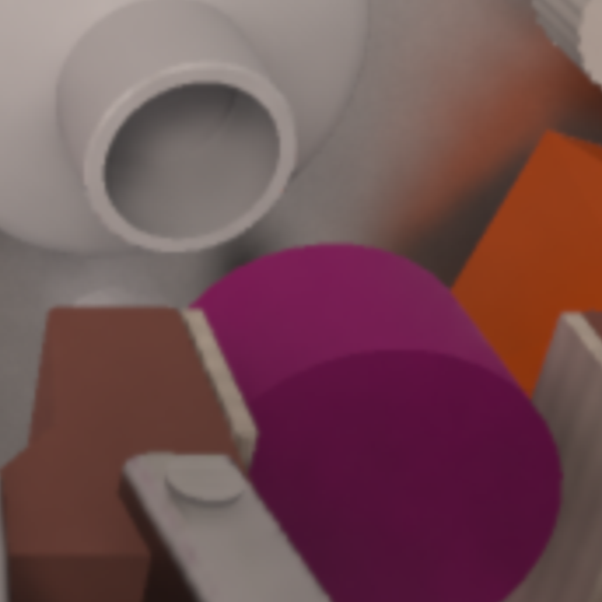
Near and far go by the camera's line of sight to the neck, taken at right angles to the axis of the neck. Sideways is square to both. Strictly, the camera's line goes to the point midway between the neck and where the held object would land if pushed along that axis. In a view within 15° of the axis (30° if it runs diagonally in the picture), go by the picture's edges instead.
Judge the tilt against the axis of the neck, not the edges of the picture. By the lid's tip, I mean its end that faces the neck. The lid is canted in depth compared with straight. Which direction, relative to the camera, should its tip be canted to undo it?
Toward the camera
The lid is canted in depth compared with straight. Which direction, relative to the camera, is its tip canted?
Away from the camera
